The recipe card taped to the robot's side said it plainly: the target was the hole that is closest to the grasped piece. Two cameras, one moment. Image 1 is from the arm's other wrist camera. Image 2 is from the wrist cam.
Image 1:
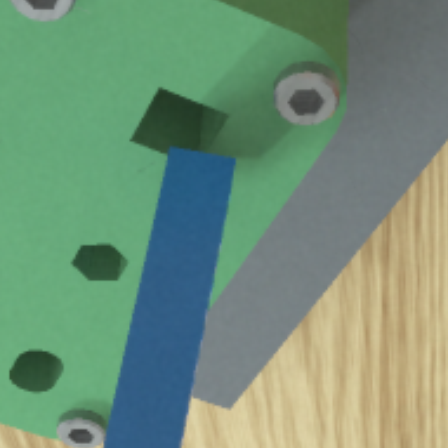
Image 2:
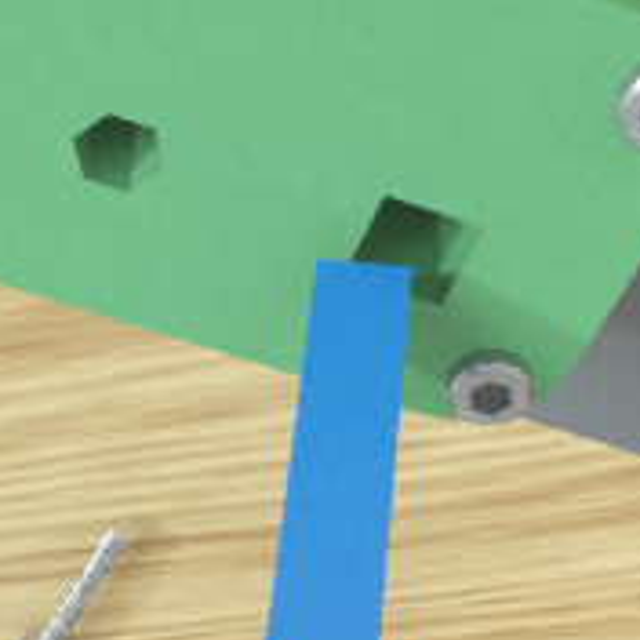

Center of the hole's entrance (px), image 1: (179, 128)
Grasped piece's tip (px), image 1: (200, 175)
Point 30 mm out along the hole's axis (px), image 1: (157, 346)
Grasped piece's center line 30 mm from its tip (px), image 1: (152, 404)
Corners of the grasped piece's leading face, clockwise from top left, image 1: (169, 146), (236, 158), (228, 203), (165, 192)
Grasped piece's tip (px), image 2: (361, 302)
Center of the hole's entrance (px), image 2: (413, 251)
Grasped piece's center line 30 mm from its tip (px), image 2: (332, 568)
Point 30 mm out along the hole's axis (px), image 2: (417, 542)
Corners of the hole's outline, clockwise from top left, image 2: (385, 194), (485, 228), (440, 306), (343, 274)
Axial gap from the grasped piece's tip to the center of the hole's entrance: 2.8 mm
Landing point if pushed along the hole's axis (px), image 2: (361, 278)
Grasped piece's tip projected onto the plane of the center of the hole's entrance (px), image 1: (201, 157)
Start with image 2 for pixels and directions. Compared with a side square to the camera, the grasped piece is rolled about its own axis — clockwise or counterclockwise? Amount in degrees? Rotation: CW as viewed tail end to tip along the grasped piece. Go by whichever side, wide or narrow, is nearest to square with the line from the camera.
Counterclockwise, 1 degree
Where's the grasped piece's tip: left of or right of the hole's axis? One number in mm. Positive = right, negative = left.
-3.9
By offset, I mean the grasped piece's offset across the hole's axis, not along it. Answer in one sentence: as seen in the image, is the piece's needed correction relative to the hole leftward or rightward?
Its needed correction is rightward.
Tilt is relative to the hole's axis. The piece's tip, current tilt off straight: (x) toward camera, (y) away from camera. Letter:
y
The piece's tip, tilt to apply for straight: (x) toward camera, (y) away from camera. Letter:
x
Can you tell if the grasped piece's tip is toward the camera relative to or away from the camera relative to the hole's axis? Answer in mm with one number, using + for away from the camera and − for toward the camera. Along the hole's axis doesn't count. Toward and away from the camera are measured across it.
2.5
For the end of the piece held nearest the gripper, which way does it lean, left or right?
left
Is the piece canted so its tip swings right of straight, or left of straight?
Right
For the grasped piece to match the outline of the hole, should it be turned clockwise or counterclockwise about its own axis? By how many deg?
Clockwise, 19 degrees
